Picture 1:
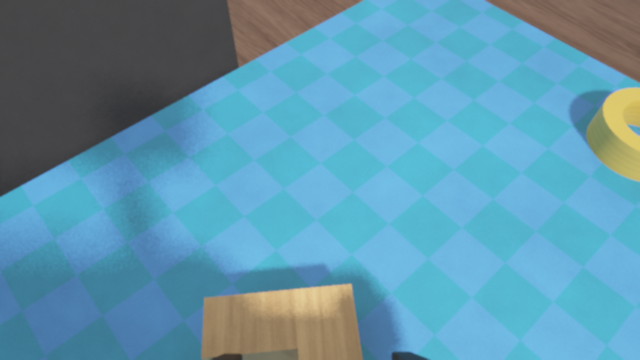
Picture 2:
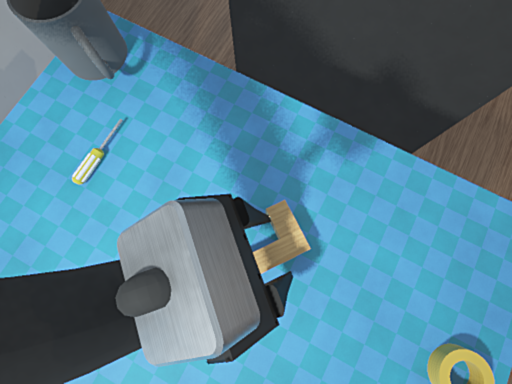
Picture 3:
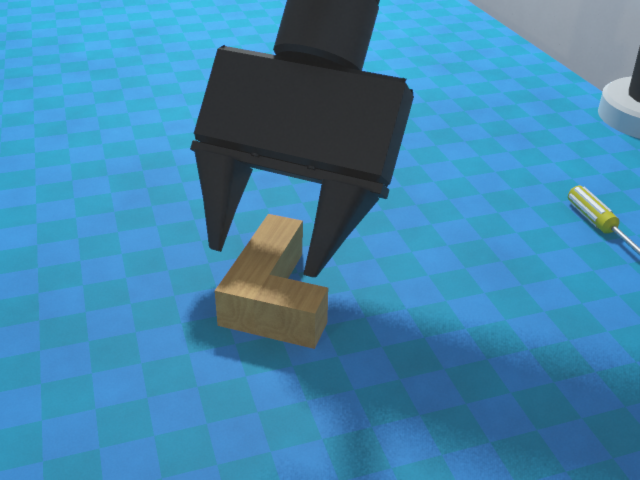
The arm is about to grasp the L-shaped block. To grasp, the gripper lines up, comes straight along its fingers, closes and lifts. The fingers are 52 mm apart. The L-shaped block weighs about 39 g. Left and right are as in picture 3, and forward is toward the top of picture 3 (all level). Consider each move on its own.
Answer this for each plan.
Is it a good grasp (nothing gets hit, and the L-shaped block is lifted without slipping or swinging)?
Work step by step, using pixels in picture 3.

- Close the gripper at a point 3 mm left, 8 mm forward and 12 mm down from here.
Open fingertips: (217, 260) and (298, 283)
Their height above the table: 16 mm
Way in: clear.
The fingers overlap it by 14 mm from their tips.
Width at the pads: 23 mm
Once gripped, the pads press on it about 5° from head-on.
Weight: about 39 g
Center of mass: (270, 282)
The pads can hold that.
Answer: Yes

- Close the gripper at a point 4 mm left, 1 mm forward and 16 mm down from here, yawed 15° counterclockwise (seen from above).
Open fingertips: (211, 279) and (301, 288)
Their height above the table: 12 mm
Way in: clear.
The fingers overlap it by 19 mm from their tips.
Width at the pads: 25 mm
Once gripped, the pads press on it about 5° from head-on.
Weight: about 39 g
Center of mass: (270, 282)
The pads can hold that.
Answer: Yes

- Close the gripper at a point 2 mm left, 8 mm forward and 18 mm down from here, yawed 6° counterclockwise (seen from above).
Open fingertips: (217, 271) and (301, 289)
Their height above the table: 10 mm
Way in: clear.
The fingers overlap it by 22 mm from their tips.
Width at the pads: 22 mm
Once gripped, the pads press on it head-on.
Weight: about 39 g
Center of mass: (270, 282)
The pads can hold that.
Answer: Yes

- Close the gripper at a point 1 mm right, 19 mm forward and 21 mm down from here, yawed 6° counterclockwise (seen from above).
Open fingertips: (224, 263) and (306, 280)
Their height above the table: 7 mm
Way in: clear.
The fingers overlap it by 25 mm from their tips.
Width at the pads: 22 mm
Once gripped, the pads press on it head-on.
Weight: about 39 g
Center of mass: (270, 282)
The pads can hold that.
Answer: Yes

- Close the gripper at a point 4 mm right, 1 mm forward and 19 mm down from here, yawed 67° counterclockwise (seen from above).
Open fingertips: (233, 308) and (302, 269)
Their height above the table: 9 mm
Way in: a finger hits the L-shaped block at (285, 235).
Answer: No
